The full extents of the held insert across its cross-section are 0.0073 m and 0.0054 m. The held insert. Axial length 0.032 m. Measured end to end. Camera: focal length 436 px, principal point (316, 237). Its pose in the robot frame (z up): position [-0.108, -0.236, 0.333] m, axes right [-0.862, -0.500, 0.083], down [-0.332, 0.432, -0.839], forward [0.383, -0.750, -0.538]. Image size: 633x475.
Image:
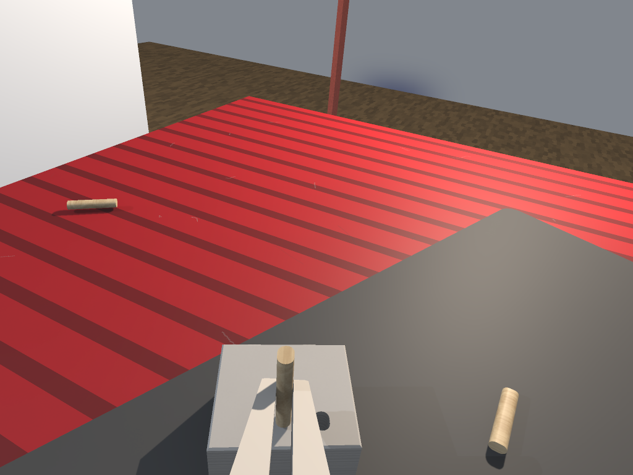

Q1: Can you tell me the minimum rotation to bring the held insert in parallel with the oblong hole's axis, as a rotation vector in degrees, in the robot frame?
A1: [1, -1, 0]

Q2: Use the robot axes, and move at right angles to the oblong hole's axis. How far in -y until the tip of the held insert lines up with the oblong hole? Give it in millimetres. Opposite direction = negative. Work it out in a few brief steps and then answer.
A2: Move right ≈ 13.4 mm, along [-0.90, -0.44, 0.00]
Move away from the camera ≈ 1.5 mm, along [0.44, -0.90, 0.00]
y: 13.4 × -0.44 + 1.5 × -0.9 = -7.2 mm
Answer: +7.2

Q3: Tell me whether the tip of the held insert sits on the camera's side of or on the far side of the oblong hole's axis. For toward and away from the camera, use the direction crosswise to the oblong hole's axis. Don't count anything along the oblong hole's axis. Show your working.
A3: Lower end at (283, 418), oblong hole at (321, 420)
Gap along the axis ≈ 1.2 mm
Pushed straight in, it lands at (283, 420)
Its miss has a component of 3.8 px towards the camera
Scale that way ≈ 2.56 px/mm
Offset = 3.8 / 2.56 = 1.5 mm
Answer: camera's side

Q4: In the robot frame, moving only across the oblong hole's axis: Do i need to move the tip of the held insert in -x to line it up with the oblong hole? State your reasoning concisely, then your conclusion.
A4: Move right ≈ 13.4 mm, along [-0.90, -0.44, 0.00]
Move away from the camera ≈ 1.5 mm, along [0.44, -0.90, 0.00]
x: 13.4 × -0.9 + 1.5 × 0.44 = -11.4 mm
Answer: yes
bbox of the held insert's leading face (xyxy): [275, 409, 291, 427]
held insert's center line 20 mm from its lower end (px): (284, 379)
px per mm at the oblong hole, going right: 2.9
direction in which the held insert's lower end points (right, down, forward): [-0.06, 0.84, 0.54]
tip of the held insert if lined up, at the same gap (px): (322, 418)
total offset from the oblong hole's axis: 13.5 mm
